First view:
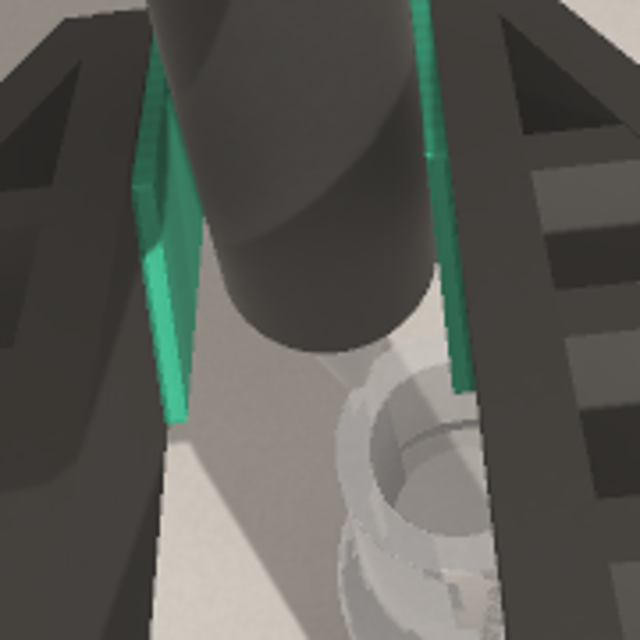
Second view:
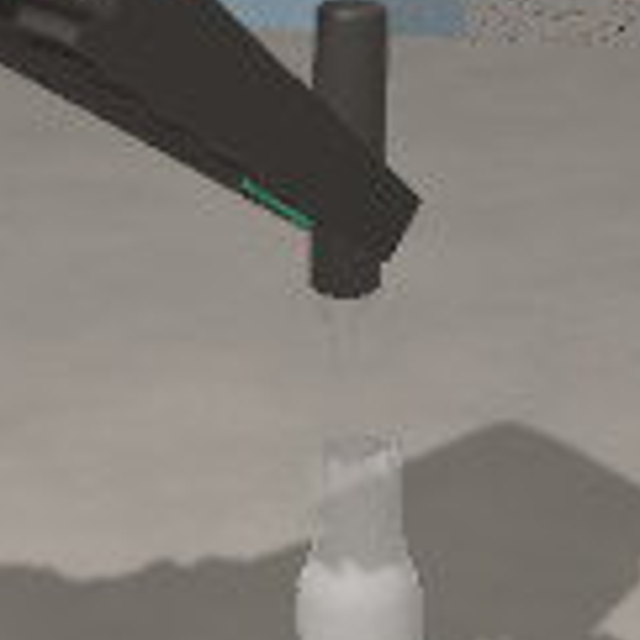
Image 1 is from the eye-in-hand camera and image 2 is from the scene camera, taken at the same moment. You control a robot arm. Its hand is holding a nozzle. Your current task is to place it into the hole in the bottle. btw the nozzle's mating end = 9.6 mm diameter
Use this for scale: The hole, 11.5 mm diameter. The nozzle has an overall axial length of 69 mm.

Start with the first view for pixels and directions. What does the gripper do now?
Swing the nozzle's back end 2° to the near side, pivoting on its bottom. Move the nozzle 0.005 m right and 0.003 m to the near side. Then guide it straight in.
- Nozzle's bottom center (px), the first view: (353, 374)
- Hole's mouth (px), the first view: (456, 447)
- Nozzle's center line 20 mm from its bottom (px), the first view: (325, 234)
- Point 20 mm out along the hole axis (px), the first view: (434, 336)
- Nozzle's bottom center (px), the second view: (342, 380)
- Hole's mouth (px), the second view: (355, 445)
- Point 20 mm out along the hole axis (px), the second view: (352, 340)
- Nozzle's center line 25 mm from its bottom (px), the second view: (345, 247)
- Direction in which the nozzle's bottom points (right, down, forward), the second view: [-0.06, 0.96, 0.27]
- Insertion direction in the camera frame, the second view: [-0.01, 0.96, 0.29]
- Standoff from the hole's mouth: 0.010 m
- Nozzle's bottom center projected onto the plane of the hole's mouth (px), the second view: (343, 434)
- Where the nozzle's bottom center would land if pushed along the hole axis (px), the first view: (368, 430)

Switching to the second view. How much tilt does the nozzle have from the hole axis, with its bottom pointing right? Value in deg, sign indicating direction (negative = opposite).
-3

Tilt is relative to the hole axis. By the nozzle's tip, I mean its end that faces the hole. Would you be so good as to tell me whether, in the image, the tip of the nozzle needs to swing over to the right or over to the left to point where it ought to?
It needs to swing 3° over to the right.
